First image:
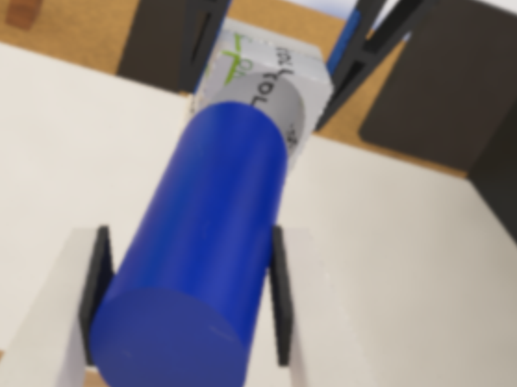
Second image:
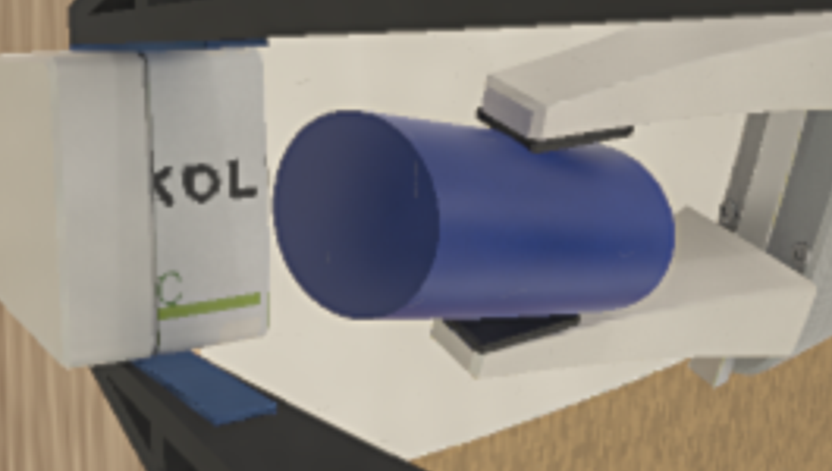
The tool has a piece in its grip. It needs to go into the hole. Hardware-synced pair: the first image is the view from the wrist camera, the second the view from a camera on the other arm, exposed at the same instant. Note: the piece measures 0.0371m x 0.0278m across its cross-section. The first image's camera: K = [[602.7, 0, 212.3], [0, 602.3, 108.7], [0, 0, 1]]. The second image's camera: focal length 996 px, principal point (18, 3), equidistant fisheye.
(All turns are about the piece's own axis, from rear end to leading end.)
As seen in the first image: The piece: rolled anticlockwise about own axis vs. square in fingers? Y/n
no
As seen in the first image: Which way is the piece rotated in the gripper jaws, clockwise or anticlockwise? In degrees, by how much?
clockwise, 9°
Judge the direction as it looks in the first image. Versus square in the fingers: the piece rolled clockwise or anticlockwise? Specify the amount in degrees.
clockwise, 9°
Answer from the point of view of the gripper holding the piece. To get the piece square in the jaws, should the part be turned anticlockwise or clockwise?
anticlockwise
